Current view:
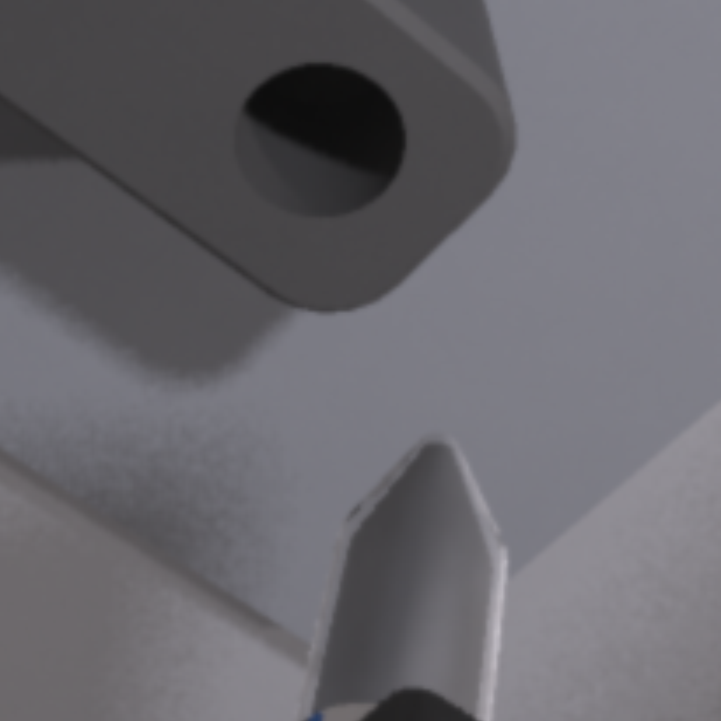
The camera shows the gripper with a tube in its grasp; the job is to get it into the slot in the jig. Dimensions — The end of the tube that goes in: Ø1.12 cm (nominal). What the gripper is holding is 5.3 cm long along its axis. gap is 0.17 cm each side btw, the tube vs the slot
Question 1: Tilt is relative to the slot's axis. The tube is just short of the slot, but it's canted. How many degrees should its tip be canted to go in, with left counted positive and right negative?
+10.2°

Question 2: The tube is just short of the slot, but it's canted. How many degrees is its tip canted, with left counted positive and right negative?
-10.2°

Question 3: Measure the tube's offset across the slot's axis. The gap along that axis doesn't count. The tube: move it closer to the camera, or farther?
Closer

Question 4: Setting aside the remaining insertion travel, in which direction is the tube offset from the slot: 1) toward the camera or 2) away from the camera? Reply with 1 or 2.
2

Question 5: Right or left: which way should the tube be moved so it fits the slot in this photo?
left

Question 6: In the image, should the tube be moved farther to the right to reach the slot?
No

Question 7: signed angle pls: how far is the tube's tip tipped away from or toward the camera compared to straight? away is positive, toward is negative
-5.2°

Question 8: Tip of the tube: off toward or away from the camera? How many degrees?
Toward, 5.2°

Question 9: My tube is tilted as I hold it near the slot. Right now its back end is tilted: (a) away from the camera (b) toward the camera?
a
